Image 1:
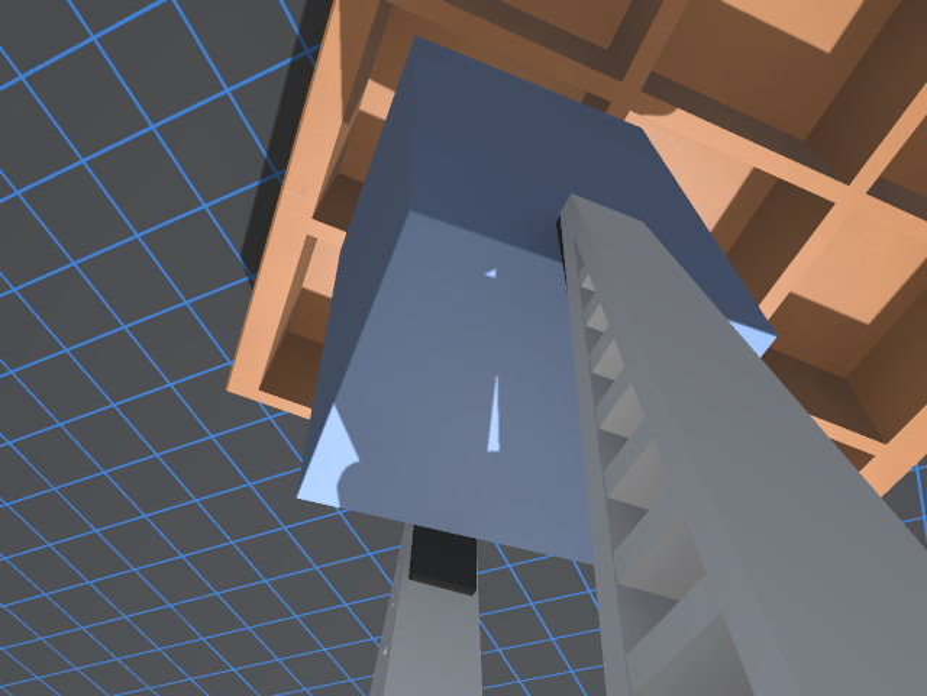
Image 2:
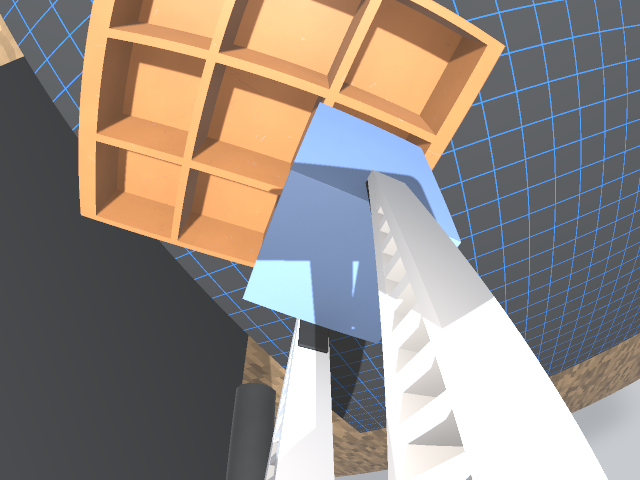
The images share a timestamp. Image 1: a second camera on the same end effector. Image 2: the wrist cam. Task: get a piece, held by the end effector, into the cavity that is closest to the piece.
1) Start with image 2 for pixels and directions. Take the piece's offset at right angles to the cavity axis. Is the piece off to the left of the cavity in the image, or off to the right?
It's off to the left.
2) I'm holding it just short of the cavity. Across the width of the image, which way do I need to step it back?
To the right.
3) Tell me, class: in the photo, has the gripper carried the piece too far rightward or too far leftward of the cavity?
It has carried it too far leftward.
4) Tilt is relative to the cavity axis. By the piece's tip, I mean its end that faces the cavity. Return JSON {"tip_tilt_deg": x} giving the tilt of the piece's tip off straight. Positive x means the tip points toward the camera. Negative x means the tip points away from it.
{"tip_tilt_deg": -5}
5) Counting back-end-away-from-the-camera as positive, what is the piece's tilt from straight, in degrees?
-5 degrees
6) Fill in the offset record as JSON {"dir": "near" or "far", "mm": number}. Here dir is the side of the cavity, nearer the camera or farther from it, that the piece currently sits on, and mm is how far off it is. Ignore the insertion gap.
{"dir": "near", "mm": 6}
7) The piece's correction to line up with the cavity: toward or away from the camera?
Away
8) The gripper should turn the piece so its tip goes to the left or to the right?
So the tip goes to the left.
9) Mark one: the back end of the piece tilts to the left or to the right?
left
